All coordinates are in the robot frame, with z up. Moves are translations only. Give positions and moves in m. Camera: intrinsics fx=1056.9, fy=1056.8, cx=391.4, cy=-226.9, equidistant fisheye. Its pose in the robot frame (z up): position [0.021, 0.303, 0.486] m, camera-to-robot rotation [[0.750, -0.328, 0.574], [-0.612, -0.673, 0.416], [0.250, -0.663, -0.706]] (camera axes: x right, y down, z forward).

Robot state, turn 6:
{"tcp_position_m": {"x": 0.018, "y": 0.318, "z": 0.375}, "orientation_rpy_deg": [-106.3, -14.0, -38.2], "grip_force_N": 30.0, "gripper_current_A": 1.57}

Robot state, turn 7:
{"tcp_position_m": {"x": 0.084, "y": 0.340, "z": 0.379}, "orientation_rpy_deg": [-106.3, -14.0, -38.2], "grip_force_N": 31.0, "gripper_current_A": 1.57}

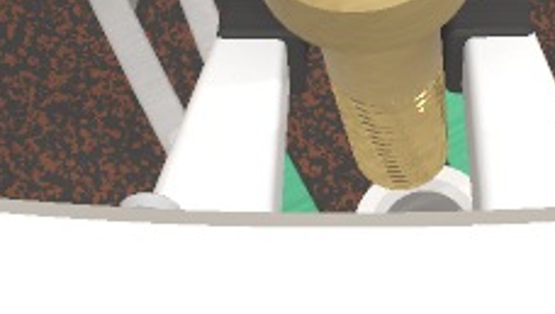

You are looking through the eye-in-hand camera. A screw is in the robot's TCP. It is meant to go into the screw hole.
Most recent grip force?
31.0 N
